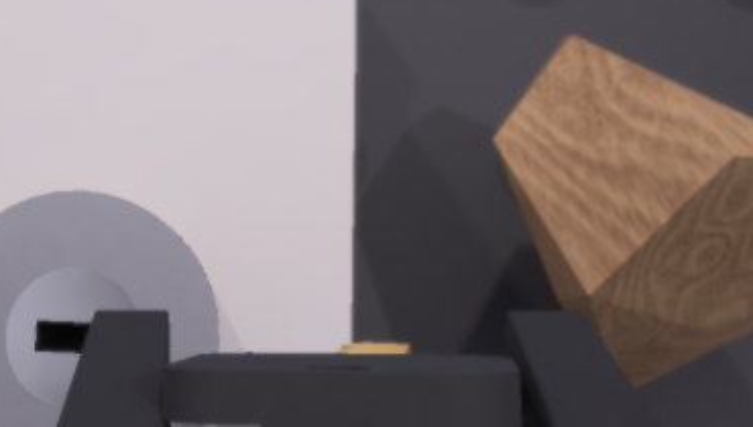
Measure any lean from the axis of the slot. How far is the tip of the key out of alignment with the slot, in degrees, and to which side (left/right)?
9 degrees, right

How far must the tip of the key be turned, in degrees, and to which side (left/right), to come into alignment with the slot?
9 degrees, left

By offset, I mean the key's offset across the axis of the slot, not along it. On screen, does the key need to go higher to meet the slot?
Yes

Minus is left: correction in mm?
-26 mm

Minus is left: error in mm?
26 mm
